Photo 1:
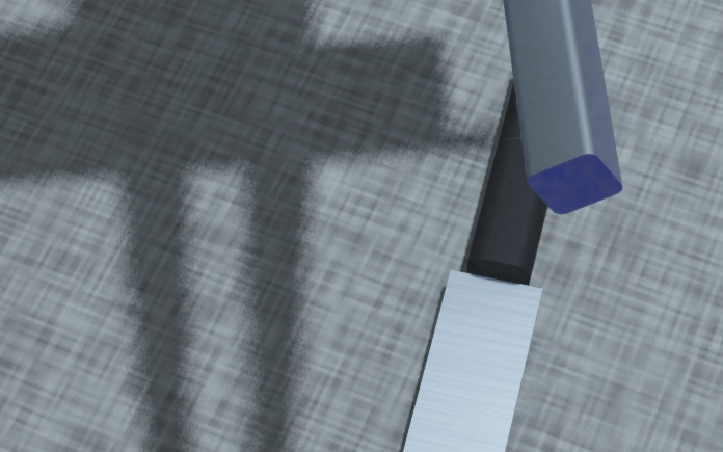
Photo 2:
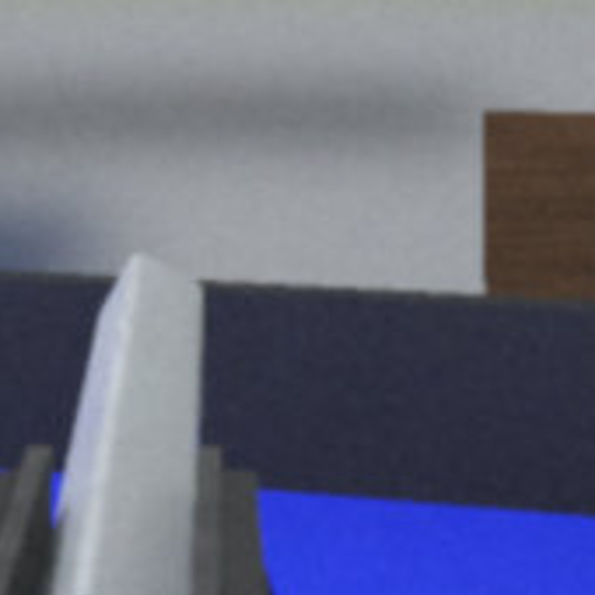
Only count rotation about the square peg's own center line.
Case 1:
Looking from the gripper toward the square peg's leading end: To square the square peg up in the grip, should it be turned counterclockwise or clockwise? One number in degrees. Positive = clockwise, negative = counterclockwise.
-29
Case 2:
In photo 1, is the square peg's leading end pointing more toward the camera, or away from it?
toward
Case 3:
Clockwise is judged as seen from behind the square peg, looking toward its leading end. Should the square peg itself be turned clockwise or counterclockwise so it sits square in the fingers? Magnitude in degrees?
counterclockwise, 29°
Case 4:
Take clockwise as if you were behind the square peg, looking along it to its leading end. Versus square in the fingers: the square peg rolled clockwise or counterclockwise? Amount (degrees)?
clockwise, 29°
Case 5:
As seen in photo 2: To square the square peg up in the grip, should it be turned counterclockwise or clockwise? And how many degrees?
counterclockwise, 29°
